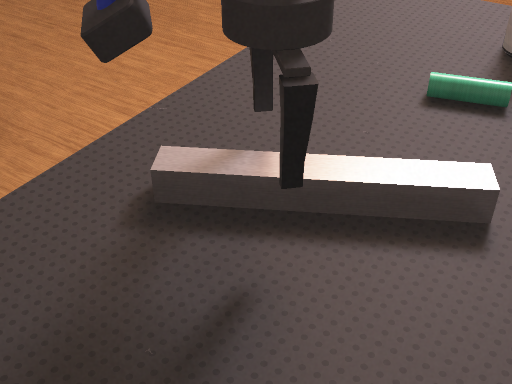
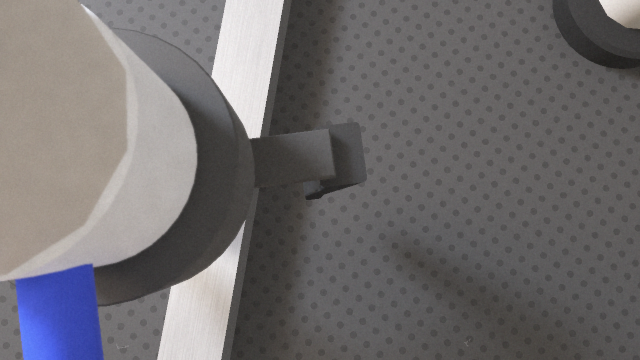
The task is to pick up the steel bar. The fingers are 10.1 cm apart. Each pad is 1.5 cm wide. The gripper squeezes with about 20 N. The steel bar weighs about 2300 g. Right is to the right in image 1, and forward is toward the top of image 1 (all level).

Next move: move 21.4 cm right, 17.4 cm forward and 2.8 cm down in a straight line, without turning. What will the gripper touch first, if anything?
Nothing
